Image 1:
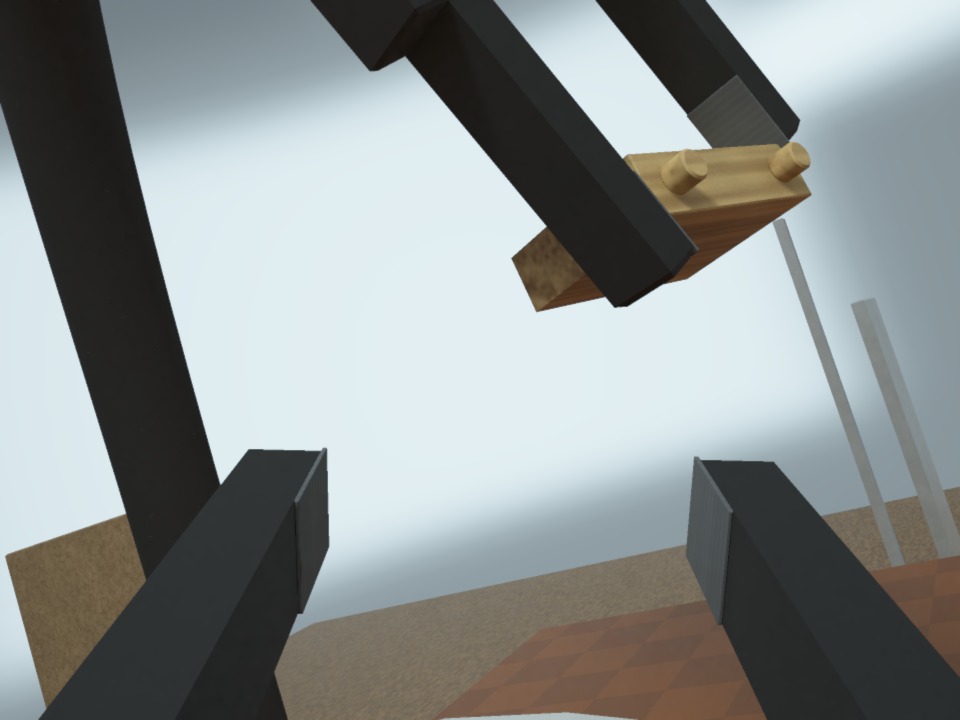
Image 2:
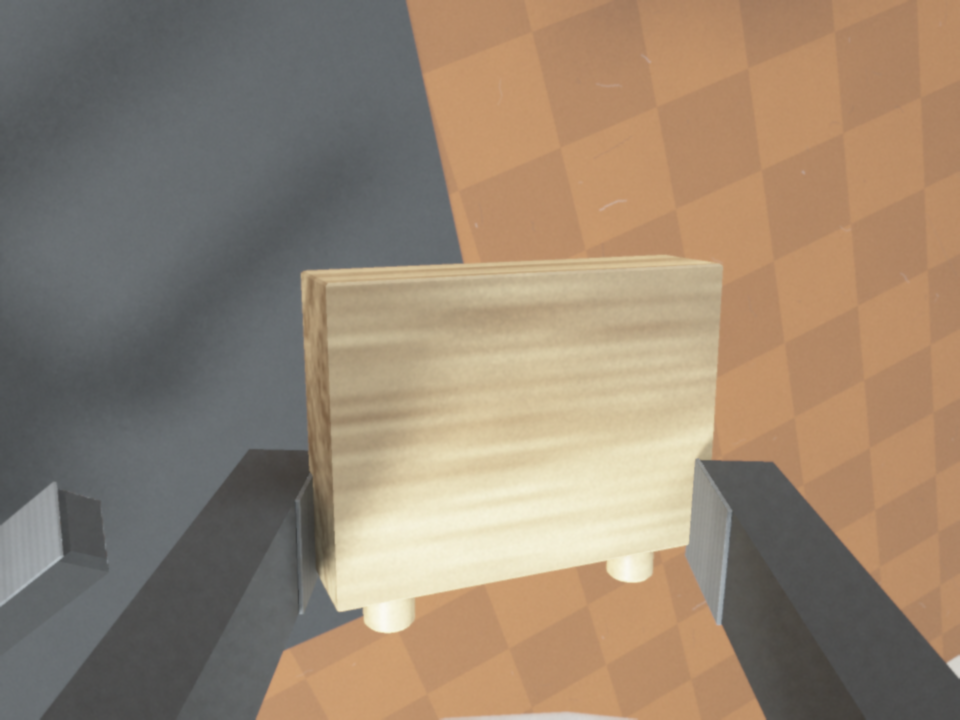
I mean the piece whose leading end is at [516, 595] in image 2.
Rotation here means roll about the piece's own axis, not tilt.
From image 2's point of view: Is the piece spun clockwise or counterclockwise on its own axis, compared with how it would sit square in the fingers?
Counterclockwise
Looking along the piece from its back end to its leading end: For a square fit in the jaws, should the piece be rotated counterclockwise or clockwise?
Clockwise
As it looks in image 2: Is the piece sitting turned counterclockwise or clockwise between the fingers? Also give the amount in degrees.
Counterclockwise, 23 degrees
